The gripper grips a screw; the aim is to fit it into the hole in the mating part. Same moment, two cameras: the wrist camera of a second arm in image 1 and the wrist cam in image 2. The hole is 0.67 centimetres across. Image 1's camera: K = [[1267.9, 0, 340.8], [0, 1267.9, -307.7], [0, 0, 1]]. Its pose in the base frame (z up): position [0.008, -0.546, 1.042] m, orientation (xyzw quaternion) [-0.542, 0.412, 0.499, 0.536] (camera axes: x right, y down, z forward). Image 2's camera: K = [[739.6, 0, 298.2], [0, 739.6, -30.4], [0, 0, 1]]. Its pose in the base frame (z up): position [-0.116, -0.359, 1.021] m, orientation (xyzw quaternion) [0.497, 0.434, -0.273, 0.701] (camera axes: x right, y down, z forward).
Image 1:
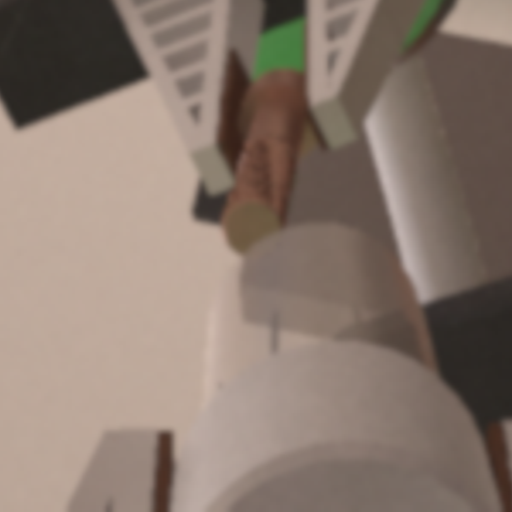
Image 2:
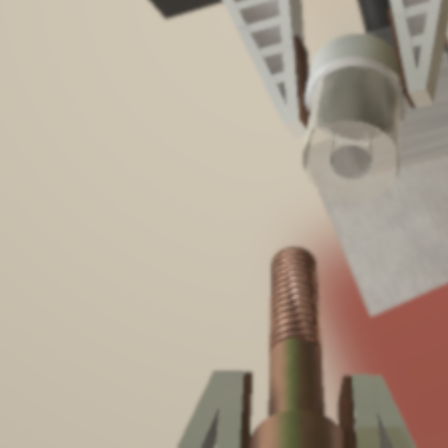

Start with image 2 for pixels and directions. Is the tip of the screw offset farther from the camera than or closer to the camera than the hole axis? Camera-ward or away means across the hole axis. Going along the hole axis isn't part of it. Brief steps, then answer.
Leading end at (293, 263), hole at (351, 162)
Gap along the axis ≈ 26.2 mm
Pushed straight in, it lands at (313, 143)
Its miss has a component of 12.9 px closer to the camera
Scale that way ≈ 5.23 px/mm
Offset = 12.9 / 5.23 = 2.5 mm
Answer: Closer

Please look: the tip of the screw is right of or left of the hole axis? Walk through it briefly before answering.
Leading end at (293, 263), hole at (351, 162)
Gap along the axis ≈ 26.2 mm
Pushed straight in, it lands at (313, 143)
Its miss has a component of 39.1 px left
Scale that way ≈ 6.26 px/mm
Offset = 39.1 / 6.26 = 6.2 mm
Answer: Left

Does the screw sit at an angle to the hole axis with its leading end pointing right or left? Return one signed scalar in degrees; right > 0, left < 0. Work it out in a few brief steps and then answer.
Leading end at (293, 263)
20 mm back along its center line: (296, 406)
If it were straight, that would be at (269, 406)
The difference has a component of 26.7 px right
At about 9.82 px/mm, that's 26.7 / 9.82 = 2.7 mm
Its tail end leans asin(2.7 / 20) = 8° that way, so its leading end points left
Answer: -8
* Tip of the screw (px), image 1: (252, 230)
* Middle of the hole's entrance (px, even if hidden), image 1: (316, 328)
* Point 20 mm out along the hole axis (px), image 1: (304, 207)
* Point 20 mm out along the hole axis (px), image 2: (343, 251)
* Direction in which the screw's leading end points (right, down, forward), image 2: [-0.02, -0.36, 0.93]
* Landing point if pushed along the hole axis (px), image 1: (251, 395)
